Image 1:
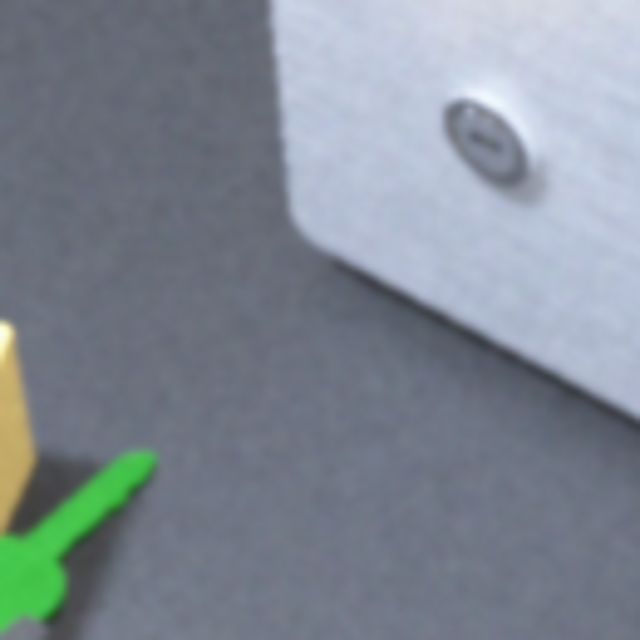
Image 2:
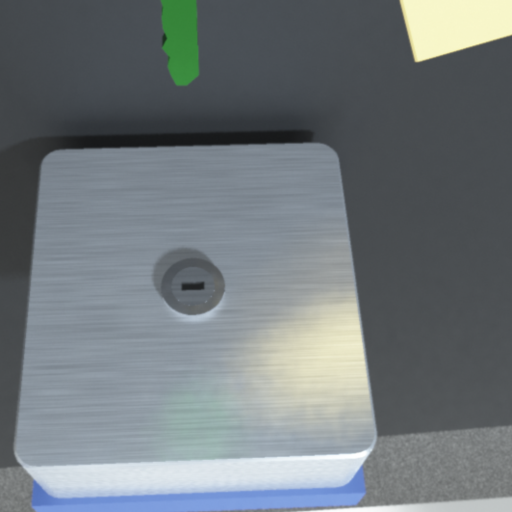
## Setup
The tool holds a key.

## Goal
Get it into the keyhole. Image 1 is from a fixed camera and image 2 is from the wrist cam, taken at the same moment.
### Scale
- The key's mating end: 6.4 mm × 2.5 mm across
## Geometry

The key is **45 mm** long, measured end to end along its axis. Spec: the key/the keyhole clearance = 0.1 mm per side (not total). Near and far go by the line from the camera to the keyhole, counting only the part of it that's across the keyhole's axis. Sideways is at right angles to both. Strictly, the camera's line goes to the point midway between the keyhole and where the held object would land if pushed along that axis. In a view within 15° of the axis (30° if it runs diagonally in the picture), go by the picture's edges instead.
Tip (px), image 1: (152, 459)
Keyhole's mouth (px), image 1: (486, 142)
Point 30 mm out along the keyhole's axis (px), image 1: (376, 247)
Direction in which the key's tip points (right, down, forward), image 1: [0.58, -0.55, 0.60]
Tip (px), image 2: (181, 79)
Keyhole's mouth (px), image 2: (193, 286)
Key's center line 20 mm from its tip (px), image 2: (176, 3)
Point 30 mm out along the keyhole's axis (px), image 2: (190, 232)
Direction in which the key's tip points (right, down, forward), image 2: [-0.01, 0.40, 0.92]
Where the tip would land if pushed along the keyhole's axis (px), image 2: (193, 288)
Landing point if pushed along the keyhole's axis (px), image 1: (485, 139)

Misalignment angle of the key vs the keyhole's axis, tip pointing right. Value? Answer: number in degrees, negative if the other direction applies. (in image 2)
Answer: 0

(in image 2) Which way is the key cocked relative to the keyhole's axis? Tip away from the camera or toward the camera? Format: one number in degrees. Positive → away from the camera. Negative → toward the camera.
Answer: +5

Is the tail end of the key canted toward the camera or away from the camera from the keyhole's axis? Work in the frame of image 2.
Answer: Toward

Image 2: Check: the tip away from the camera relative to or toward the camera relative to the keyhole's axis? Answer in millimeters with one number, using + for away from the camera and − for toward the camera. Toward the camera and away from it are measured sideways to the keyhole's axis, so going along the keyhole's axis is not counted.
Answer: -0.7

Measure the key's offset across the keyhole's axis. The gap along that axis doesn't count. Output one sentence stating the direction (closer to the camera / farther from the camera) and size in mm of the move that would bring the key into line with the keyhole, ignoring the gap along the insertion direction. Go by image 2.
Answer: Move it 0.7 mm farther from the camera.

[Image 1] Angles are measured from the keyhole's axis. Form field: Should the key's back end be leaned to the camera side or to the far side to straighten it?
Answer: The back end should be leaned 5° to the far side.

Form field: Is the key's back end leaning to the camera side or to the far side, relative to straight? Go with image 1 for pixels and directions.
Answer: The back end leans 5° to the camera side.

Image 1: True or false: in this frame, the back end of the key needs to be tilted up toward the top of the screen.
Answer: False
